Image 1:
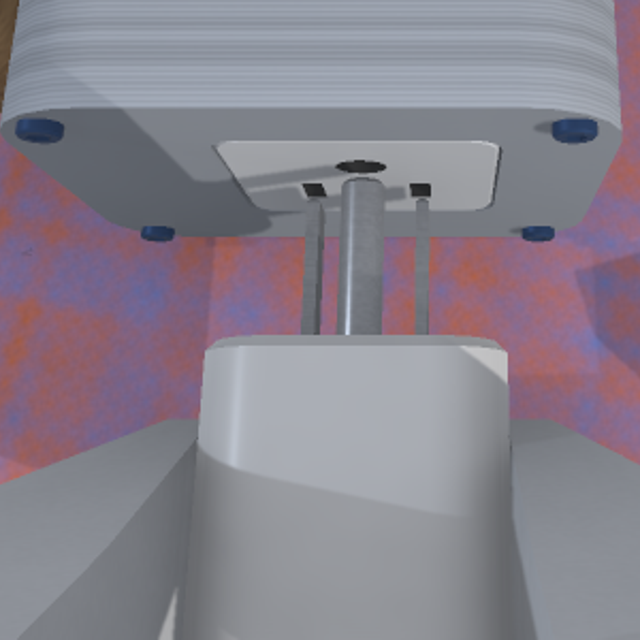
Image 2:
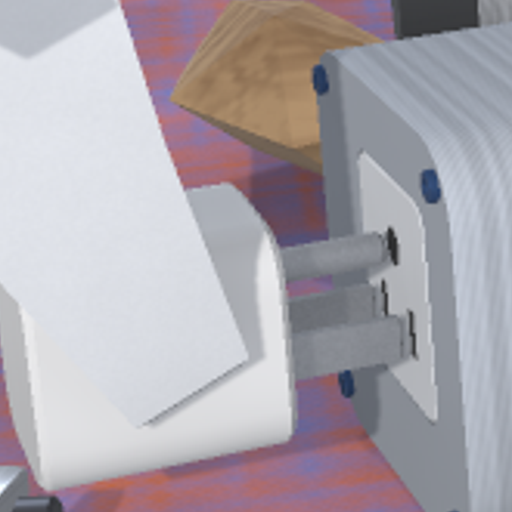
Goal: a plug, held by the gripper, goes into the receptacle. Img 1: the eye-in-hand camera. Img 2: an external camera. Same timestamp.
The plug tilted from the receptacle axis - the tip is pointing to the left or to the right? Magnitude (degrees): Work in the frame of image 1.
0 degrees
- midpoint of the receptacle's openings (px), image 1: x=364, y=180
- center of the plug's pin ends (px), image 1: x=366, y=194
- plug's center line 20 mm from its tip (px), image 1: x=361, y=376
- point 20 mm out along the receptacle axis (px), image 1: x=359, y=360
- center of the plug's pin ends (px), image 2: x=385, y=286
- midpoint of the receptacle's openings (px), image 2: x=396, y=284
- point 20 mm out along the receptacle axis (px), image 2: x=257, y=311
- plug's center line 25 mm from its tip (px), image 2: x=210, y=319
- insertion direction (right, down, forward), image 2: [0.93, -0.15, 0.33]
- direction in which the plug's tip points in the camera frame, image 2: [0.93, -0.15, 0.33]
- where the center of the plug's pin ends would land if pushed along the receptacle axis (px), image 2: x=396, y=284
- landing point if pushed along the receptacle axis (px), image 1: x=367, y=179
